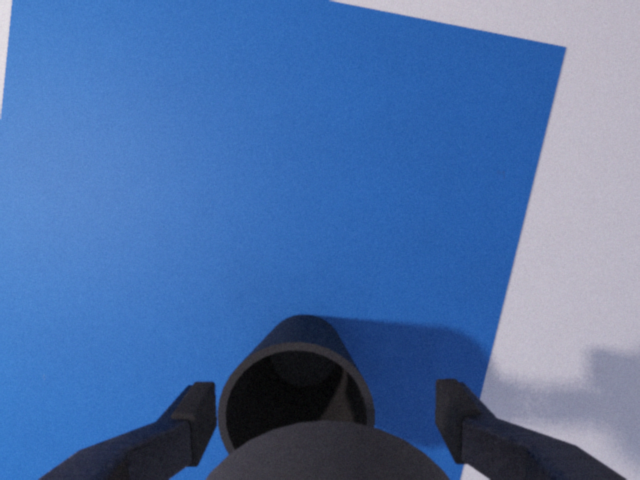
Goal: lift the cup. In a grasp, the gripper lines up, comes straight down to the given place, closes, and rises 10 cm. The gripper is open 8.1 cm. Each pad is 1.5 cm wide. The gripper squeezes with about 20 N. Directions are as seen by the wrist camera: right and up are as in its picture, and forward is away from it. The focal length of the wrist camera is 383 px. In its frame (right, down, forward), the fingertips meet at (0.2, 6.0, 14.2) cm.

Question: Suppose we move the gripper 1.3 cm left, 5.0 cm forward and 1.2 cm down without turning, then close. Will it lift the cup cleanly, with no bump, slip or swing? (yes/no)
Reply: yes

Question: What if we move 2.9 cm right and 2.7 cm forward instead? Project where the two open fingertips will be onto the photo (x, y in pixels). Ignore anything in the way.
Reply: (299, 377) and (482, 375)

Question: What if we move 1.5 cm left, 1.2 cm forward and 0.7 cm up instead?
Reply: (187, 374) and (389, 372)

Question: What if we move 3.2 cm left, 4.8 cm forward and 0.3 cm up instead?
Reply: (179, 355) and (341, 353)

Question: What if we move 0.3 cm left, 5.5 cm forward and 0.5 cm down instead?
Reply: (239, 368) and (397, 366)

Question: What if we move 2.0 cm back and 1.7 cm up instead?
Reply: (199, 378) and (454, 375)

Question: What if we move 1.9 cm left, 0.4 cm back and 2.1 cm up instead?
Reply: (162, 351) and (386, 348)
